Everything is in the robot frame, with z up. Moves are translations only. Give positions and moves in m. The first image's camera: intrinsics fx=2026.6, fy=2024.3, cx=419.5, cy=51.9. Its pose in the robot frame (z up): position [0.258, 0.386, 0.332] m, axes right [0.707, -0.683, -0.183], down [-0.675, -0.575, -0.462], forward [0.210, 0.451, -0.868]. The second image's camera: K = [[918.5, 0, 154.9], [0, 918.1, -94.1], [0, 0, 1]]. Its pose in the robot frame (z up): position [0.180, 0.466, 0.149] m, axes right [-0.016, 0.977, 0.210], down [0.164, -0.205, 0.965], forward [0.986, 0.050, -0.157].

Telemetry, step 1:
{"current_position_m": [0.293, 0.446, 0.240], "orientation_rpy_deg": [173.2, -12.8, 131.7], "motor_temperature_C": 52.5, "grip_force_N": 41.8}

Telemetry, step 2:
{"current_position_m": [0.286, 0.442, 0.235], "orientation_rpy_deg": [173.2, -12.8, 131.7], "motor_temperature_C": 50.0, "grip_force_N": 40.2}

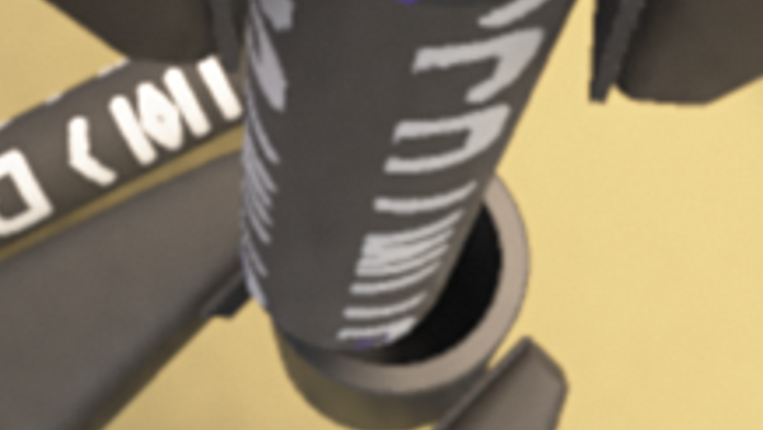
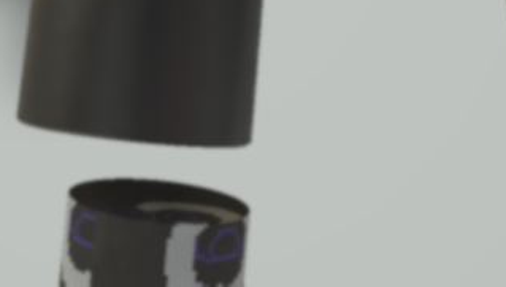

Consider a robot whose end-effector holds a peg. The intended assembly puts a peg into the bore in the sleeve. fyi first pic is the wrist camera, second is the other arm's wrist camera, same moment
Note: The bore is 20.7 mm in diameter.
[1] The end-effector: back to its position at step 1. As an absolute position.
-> [0.293, 0.446, 0.240]
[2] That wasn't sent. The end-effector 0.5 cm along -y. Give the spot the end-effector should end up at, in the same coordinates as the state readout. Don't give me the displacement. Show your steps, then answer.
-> Now at [0.286, 0.442, 0.235]
Move by [0.000, -0.005, 0.000]
x: 0.286 + 0.000 = 0.286
y: 0.442 - 0.005 = 0.437
z: 0.235 + 0.000 = 0.235
=> [0.286, 0.437, 0.235]
